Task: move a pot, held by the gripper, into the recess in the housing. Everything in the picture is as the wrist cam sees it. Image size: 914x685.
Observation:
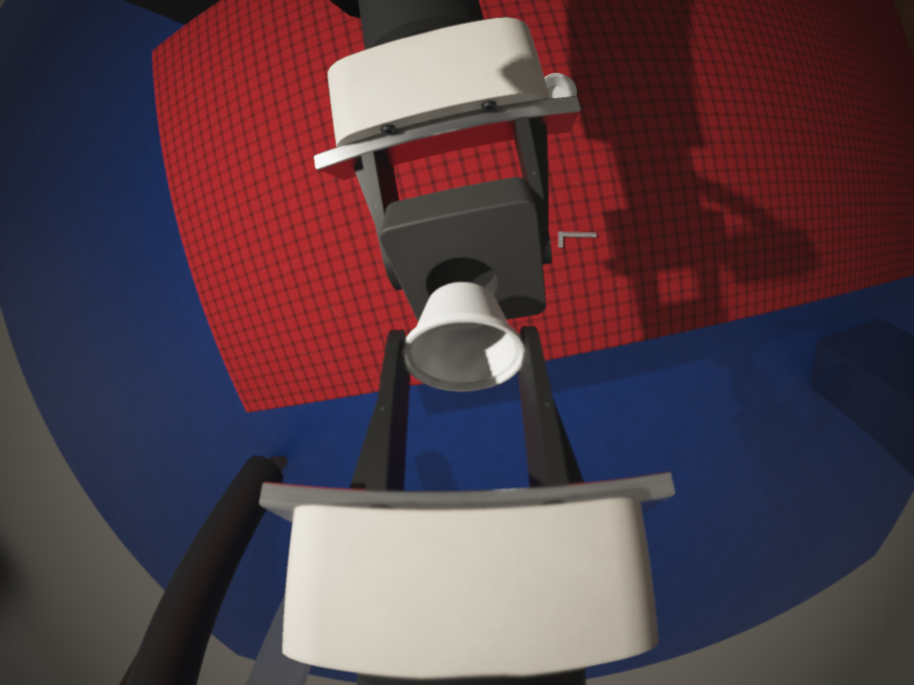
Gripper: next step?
It's lined up and straight, so push it straight in.
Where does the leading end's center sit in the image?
[462, 308]
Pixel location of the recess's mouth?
[461, 285]
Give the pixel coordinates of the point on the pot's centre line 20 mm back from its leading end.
[463, 358]
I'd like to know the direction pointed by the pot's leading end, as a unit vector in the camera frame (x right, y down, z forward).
[-0.02, -0.79, 0.61]
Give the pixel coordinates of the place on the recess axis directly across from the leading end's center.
[462, 308]
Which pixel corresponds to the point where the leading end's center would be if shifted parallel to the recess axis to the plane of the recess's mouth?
[461, 285]
